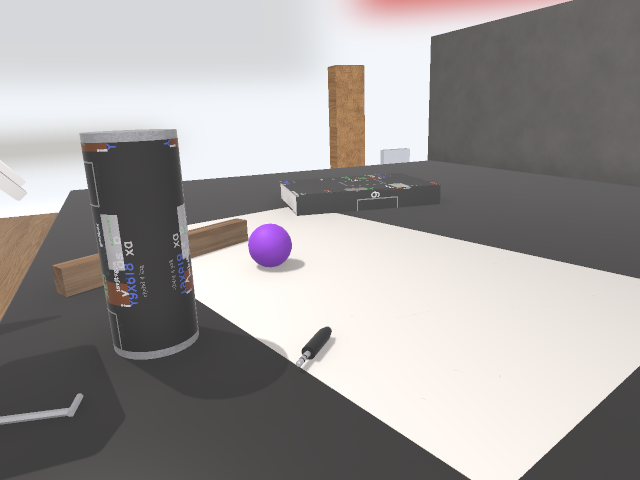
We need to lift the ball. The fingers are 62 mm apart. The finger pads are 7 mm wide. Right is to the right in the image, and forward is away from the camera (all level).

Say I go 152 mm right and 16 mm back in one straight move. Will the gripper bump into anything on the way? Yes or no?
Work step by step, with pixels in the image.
Path of the gripper's tip: (22, 190) to (248, 187)
Height above the table: 97 mm to 97 mm
After 42 mm, a finger hits the can at (90, 190).
Answer: Yes
